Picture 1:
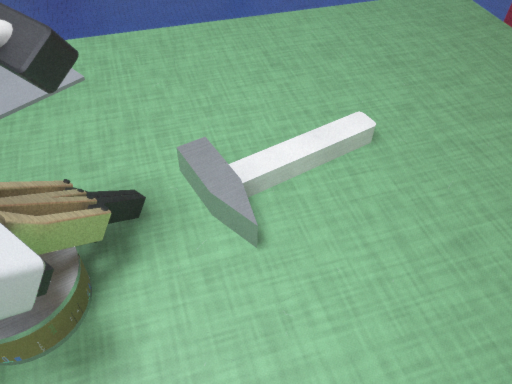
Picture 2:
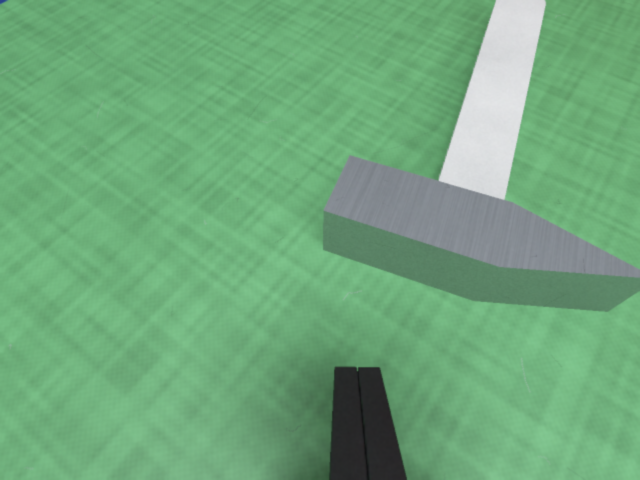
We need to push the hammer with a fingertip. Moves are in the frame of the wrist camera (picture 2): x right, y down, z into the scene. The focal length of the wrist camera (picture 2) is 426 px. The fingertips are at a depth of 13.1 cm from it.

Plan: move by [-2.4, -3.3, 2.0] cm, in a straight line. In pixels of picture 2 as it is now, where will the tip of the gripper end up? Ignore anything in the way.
[282, 278]

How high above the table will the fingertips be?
1.4 cm

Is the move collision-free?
Yes
